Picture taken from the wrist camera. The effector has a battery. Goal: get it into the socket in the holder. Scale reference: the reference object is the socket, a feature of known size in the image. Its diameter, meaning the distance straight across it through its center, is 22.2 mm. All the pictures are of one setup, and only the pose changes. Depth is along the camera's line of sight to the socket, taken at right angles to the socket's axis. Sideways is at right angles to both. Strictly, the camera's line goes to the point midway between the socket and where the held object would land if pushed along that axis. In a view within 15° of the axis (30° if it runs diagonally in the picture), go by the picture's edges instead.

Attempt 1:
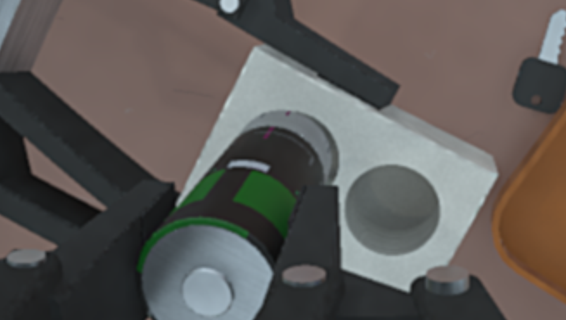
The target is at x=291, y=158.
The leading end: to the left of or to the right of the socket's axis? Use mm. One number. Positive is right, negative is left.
0.1

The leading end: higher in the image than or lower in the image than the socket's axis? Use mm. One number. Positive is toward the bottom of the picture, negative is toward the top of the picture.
-2.6

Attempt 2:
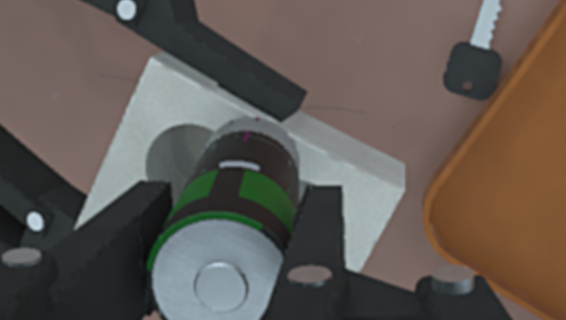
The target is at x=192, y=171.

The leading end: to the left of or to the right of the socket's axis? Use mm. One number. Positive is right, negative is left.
14.0

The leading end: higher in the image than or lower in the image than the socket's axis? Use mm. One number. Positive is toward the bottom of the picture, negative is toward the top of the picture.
-3.0

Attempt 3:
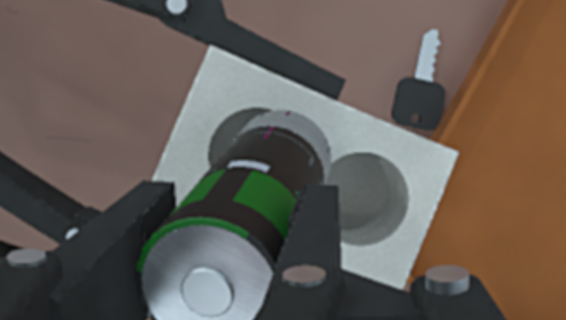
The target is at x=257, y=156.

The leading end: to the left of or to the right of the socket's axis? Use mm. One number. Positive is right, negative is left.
5.2

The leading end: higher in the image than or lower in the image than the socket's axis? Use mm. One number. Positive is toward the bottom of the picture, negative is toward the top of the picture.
-0.6

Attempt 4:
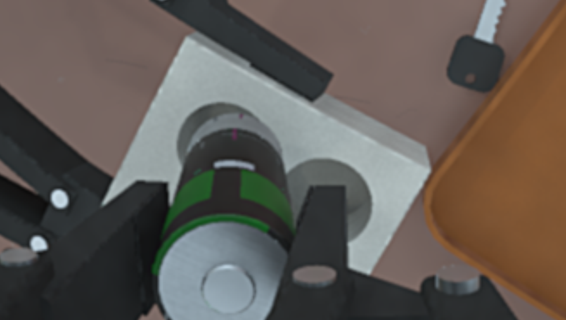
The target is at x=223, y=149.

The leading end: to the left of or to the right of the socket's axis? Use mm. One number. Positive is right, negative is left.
4.0

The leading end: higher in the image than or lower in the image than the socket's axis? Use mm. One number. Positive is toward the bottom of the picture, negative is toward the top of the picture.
0.2

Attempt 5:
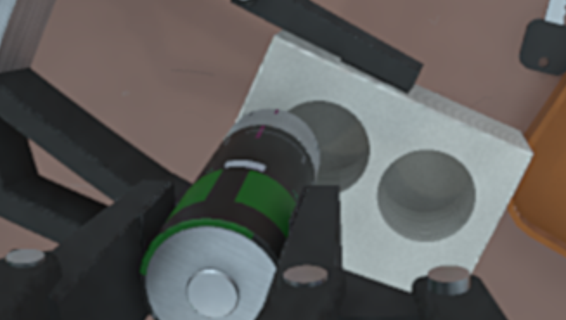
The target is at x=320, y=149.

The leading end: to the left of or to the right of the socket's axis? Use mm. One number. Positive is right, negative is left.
-8.8

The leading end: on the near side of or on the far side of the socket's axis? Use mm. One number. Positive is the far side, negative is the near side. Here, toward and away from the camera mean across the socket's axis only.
5.0

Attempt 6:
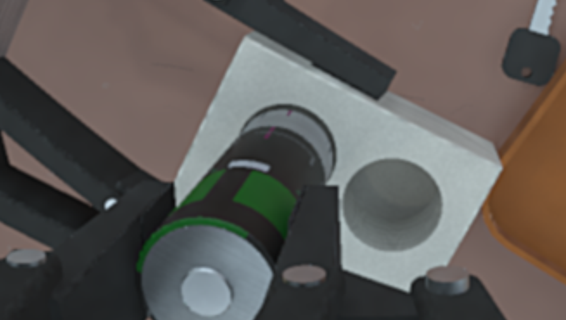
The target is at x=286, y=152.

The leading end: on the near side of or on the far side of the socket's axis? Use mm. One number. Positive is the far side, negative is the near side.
0.5

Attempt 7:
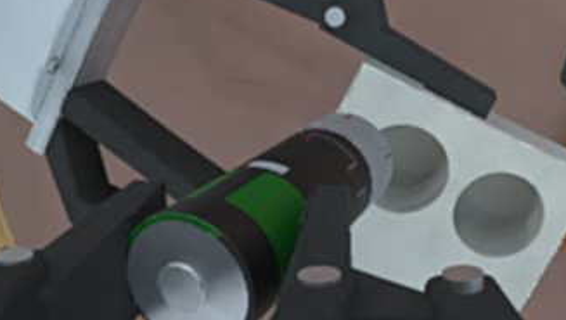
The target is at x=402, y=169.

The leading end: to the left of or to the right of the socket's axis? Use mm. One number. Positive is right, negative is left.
-12.8

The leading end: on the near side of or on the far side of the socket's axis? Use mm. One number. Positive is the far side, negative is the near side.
-5.4

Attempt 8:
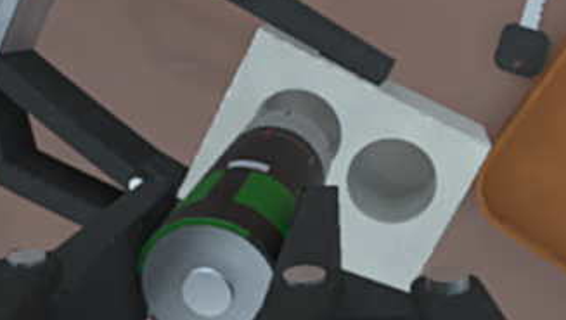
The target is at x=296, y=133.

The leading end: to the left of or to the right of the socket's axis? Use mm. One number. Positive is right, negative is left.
0.0

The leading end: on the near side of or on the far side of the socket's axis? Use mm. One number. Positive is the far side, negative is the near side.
0.0
